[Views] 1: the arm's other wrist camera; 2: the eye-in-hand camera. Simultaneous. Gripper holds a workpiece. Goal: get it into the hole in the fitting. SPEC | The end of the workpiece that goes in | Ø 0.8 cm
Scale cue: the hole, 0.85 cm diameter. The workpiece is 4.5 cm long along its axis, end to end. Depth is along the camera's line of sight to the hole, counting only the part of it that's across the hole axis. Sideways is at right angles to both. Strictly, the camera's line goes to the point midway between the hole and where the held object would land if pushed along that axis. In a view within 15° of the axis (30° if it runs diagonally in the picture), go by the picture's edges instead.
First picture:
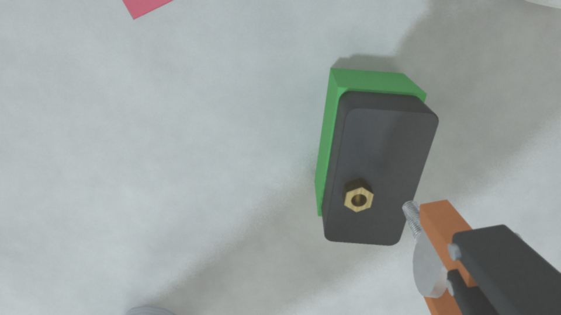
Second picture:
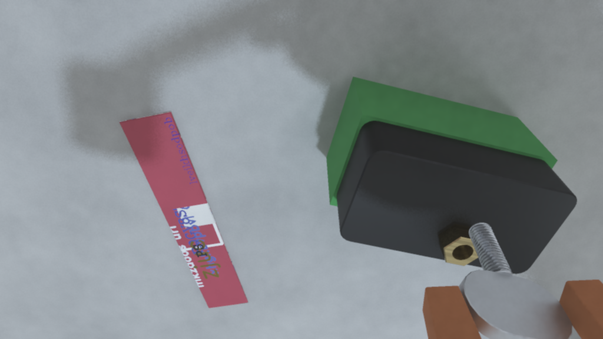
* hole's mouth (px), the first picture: (359, 200)
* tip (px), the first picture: (410, 206)
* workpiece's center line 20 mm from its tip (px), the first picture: (422, 234)
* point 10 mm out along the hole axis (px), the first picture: (362, 212)
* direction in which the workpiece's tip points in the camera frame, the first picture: [0.09, -0.47, 0.88]
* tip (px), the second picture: (479, 230)
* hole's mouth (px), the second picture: (462, 252)
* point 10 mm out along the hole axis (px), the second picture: (470, 270)
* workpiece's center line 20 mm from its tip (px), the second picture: (498, 273)
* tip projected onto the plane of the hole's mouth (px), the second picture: (468, 208)
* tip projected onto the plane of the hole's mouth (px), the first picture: (402, 191)
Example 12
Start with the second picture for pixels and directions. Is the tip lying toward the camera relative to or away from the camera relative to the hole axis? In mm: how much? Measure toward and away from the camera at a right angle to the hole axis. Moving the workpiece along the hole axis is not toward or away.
21.2 mm toward
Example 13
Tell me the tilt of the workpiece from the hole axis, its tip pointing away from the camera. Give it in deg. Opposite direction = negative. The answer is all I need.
-2
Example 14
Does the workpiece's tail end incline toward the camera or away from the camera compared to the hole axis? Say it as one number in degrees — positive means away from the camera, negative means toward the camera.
2
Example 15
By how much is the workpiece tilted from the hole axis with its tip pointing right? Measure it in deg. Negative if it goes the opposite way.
2
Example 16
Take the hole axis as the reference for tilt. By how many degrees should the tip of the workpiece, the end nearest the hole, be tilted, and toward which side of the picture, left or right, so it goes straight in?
2° to the left
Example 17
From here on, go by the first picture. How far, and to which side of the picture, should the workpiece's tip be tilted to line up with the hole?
2° to the left
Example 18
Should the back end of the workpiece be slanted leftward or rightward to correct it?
It should be slanted rightward.
